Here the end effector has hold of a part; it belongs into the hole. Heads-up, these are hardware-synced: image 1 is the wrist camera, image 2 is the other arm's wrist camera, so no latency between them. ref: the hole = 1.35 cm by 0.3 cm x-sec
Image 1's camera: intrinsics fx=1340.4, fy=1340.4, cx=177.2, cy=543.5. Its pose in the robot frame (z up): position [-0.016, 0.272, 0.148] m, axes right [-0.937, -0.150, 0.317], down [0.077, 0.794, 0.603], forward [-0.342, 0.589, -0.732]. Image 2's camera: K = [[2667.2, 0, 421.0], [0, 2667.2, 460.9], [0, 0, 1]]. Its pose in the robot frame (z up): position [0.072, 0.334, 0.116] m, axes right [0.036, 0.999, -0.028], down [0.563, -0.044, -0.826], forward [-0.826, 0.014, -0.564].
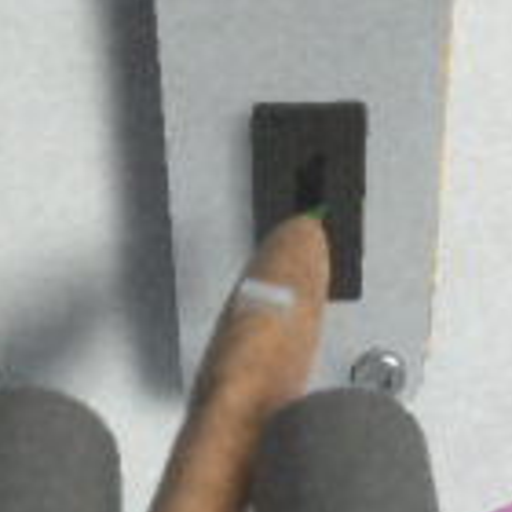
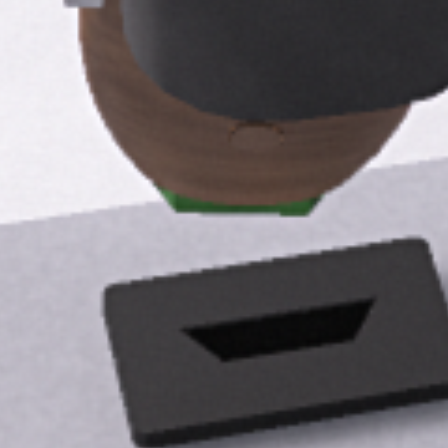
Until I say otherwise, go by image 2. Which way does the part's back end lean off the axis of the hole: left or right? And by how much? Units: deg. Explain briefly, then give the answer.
Tip at [241, 201]
10 mm back along its center line: [249, 121]
If it were straight, that would be at [246, 101]
The difference has a component of 5.0 px right
At about 16.8 px/mm, that's 5.0 / 16.8 = 0.3 mm
Its back end leans asin(0.3 / 10) = 2° that way, so its tip points left
Final answer: right, 2°
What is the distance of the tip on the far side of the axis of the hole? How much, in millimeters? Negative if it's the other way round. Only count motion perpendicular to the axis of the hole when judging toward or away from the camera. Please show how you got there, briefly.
Image 2: tip at [241, 201], hole at [284, 331]
Image 1: tip at [304, 251], hole at [308, 210]
Let g be the gap along the axis, d the offset away from image 2's camera, and s the offset to the right in image 2
s ≈ -3.3 mm
In image 2 it looks 8.0 mm out along the axis: 0.56 g + 0.83 d + 0.01 s = 8.0
In image 1 it looks 0.0 mm across the axis (right is positive): 0.98 d - 0.17 s = 0.0
Solving: g = 15.2 mm, d = -0.6 mm
Final answer: -0.6
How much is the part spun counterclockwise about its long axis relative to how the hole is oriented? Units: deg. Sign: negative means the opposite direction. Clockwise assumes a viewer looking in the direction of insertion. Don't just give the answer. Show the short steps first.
Across its tip, its midline runs from [158, 199] to [323, 203]
Matched to the hole, that would run from [160, 214] to [321, 188]
So it's rolled about 12° clockwise
Final answer: -12
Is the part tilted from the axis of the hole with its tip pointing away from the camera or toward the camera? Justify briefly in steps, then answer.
If it were straight, the part would be seen about 37° from end-on
It's seen about 28° from end-on
Its back end leans 37 - 28 = 9° toward the camera, so its tip points away from the camera
Final answer: away
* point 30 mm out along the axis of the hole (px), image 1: [293, 359]
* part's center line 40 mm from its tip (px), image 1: [205, 491]
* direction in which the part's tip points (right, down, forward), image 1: [0.26, -0.63, 0.73]
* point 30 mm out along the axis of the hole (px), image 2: [305, 47]
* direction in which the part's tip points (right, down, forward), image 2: [-0.11, 0.38, 0.92]
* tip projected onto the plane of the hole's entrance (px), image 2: [235, 335]
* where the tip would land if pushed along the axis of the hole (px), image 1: [311, 182]
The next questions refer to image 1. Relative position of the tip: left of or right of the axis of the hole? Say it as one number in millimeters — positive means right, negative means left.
0.0
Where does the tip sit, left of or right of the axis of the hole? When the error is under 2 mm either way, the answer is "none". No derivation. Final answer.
none
